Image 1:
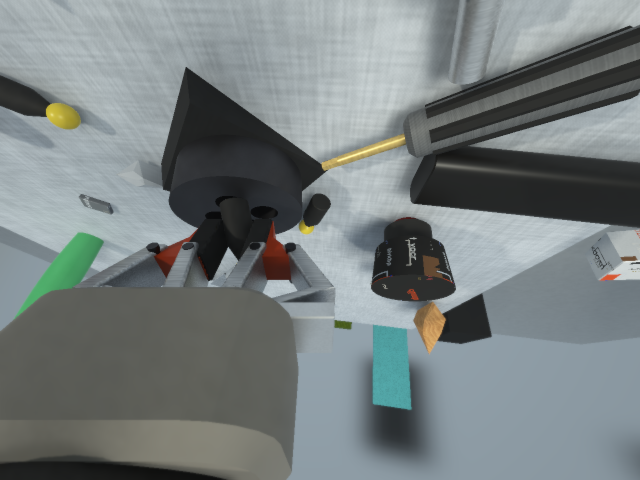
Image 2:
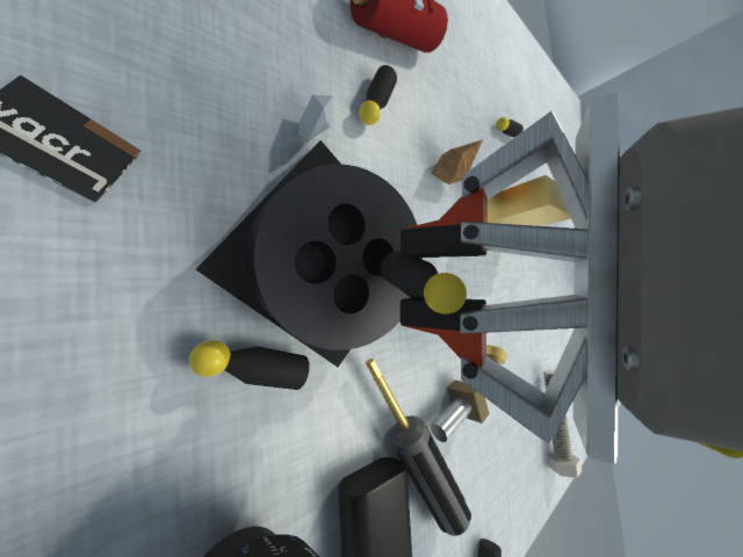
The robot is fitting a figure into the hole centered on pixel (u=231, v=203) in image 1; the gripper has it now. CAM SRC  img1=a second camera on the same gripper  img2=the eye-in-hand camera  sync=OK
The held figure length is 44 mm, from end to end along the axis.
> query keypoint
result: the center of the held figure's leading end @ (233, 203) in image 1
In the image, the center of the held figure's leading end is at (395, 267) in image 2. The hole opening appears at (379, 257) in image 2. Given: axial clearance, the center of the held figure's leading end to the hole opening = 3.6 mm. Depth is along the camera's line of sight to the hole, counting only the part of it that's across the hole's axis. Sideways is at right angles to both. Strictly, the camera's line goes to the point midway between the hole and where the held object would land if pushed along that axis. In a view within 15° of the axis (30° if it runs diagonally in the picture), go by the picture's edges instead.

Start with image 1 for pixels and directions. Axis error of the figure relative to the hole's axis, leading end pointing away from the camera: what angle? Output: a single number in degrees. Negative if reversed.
-5

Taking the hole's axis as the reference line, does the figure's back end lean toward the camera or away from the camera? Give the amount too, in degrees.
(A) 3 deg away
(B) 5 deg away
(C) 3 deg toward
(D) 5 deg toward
B

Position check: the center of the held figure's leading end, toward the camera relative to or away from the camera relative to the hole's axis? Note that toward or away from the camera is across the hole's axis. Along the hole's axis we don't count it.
Toward

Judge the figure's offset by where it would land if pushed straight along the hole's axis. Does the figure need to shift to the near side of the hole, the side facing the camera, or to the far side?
far

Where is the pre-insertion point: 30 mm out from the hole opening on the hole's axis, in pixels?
(226, 254)

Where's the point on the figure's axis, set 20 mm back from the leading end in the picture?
(241, 238)

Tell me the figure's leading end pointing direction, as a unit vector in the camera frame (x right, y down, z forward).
[-0.25, -0.95, 0.19]

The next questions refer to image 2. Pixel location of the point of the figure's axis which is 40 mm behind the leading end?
(449, 295)

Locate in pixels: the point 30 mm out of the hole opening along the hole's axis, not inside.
(425, 257)

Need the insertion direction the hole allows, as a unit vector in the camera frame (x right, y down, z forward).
[-0.51, -0.07, 0.86]

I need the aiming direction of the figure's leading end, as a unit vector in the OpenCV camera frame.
[-0.34, -0.26, 0.90]

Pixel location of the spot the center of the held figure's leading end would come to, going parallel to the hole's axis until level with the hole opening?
(391, 266)

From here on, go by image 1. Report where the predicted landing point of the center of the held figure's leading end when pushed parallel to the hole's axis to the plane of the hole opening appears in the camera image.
(234, 197)
